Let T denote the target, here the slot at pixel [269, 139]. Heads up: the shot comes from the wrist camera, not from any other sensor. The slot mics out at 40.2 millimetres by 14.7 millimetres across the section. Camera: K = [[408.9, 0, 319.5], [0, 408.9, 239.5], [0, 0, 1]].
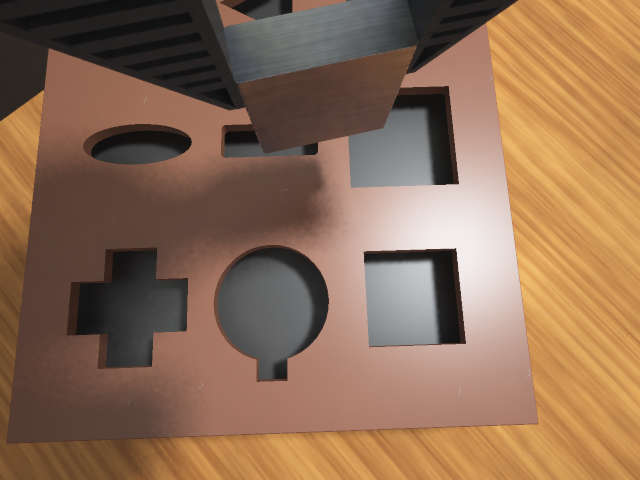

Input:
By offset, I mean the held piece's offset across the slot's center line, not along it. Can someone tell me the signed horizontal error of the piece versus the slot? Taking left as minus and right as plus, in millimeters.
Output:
+18.6 mm

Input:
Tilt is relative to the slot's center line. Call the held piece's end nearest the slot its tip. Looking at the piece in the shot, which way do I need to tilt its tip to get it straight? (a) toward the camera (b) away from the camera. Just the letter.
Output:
a

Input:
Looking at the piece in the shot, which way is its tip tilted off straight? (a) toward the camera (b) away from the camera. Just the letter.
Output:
b

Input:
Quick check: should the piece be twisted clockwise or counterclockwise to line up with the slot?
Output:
clockwise

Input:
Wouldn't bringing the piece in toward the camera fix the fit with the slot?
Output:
No
